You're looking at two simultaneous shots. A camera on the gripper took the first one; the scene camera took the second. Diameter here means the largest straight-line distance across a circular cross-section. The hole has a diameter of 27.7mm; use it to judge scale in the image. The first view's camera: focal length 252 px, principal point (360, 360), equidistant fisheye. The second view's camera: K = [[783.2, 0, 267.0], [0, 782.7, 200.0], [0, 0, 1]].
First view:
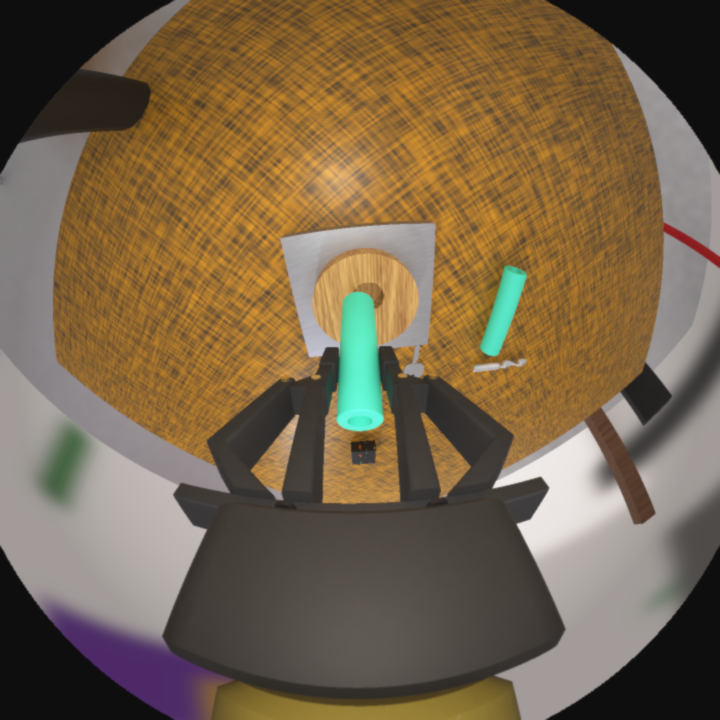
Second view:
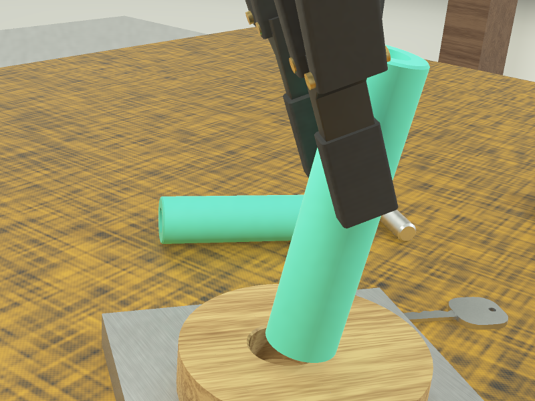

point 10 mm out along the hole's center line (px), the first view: (369, 302)
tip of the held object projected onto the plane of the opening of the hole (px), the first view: (357, 300)
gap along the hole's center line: 7.5 mm
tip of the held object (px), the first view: (358, 304)
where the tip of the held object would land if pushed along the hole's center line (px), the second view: (299, 357)
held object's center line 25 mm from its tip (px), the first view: (358, 323)
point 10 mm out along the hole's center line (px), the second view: (287, 321)
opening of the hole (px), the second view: (284, 343)
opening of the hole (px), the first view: (368, 297)
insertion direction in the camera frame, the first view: [-0.07, -0.65, 0.75]
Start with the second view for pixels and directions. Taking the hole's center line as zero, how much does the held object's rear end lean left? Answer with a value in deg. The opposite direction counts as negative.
-8.9
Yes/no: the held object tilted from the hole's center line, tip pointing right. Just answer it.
no
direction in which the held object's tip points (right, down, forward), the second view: [-0.23, 0.89, 0.39]
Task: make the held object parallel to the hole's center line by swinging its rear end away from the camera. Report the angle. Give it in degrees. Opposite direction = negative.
0.3
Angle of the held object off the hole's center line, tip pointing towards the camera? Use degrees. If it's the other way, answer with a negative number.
-0.3
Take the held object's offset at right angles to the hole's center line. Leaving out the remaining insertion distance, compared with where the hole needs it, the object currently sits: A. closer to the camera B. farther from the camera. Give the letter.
A
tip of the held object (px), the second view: (301, 340)
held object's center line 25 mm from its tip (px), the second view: (318, 282)
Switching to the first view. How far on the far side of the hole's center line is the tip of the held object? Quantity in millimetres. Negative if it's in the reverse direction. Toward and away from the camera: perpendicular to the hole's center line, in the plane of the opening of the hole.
1.3
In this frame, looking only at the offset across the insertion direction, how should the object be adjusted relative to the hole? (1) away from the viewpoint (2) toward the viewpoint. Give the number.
2
